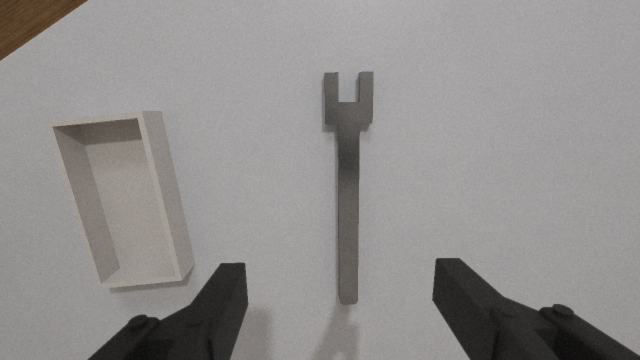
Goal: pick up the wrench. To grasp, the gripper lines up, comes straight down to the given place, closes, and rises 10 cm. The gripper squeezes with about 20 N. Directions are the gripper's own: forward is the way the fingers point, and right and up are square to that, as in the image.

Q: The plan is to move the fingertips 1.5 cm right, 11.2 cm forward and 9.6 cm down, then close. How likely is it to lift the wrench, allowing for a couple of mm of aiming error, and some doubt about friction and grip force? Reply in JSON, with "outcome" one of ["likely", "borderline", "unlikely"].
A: {"outcome": "borderline"}

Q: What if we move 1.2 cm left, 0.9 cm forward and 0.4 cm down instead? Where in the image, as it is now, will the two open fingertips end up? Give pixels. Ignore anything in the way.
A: (224, 280) and (398, 276)

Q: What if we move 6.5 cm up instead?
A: (233, 114) and (448, 111)

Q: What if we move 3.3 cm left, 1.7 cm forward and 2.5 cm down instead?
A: (187, 313) and (345, 308)

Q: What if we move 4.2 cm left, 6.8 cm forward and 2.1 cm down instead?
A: (205, 252) and (322, 250)

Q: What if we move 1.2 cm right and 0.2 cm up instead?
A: (277, 278) and (464, 274)

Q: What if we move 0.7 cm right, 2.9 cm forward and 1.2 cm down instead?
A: (275, 271) and (423, 268)

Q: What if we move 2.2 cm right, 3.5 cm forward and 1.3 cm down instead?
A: (305, 266) and (445, 262)

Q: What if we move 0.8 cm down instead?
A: (248, 302) and (432, 297)
